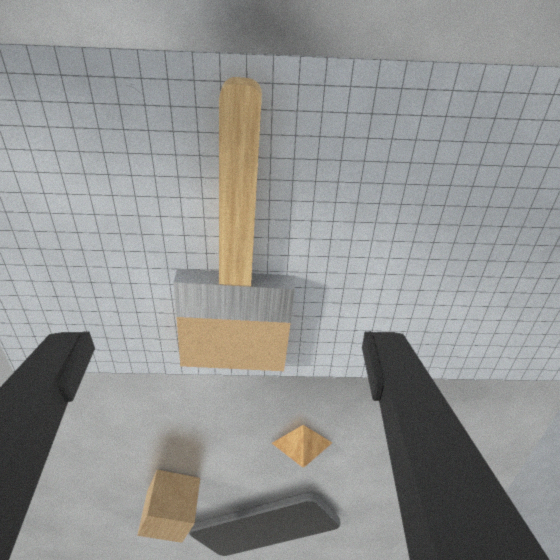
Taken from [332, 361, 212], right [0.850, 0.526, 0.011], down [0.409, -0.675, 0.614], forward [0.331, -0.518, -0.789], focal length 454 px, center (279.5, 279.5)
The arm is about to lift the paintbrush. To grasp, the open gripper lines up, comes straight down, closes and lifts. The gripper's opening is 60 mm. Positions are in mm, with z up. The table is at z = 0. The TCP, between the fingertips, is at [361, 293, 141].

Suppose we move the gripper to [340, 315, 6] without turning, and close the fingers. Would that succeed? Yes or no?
No
